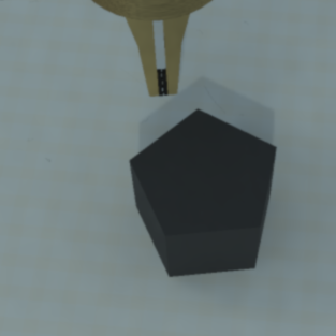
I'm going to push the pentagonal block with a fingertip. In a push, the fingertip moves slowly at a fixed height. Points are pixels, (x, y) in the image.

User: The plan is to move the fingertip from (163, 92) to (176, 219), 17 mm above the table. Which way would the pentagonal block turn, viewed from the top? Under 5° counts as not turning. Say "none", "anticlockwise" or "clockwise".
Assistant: anticlockwise

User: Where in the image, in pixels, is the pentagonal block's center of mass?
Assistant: (205, 198)
